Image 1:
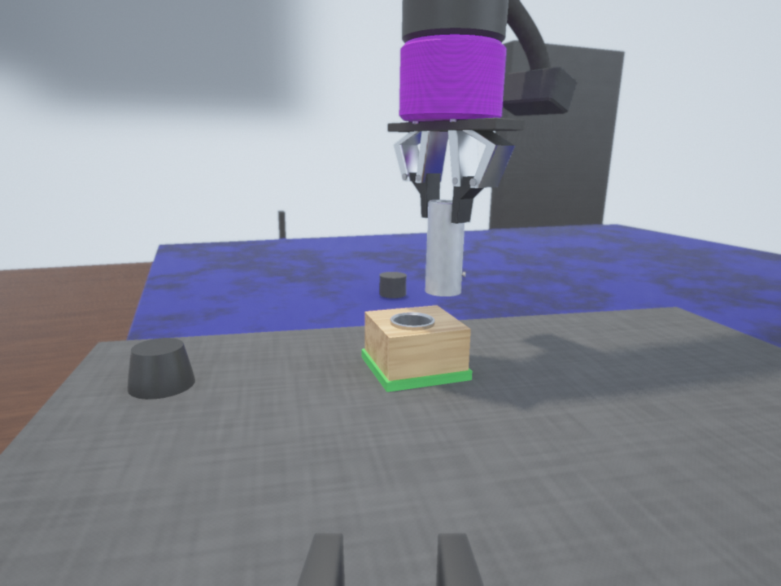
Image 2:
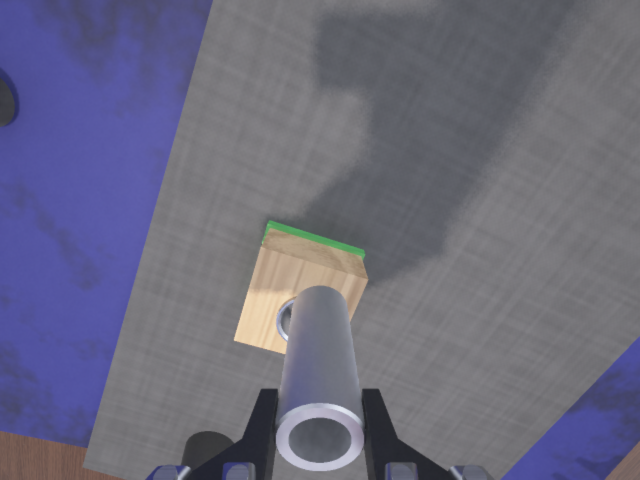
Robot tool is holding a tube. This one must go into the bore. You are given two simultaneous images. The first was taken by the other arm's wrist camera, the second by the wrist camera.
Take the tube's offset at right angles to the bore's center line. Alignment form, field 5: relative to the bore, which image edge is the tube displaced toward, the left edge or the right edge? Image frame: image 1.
Right edge
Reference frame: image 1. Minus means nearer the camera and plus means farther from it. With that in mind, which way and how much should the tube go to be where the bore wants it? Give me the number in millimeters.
-7.8 mm
